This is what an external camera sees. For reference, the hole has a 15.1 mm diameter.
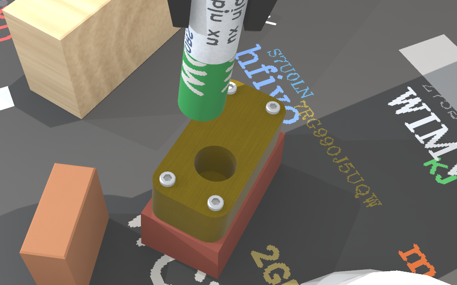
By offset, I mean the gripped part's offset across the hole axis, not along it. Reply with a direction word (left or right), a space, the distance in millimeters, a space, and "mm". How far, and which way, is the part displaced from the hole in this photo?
left 7.5 mm
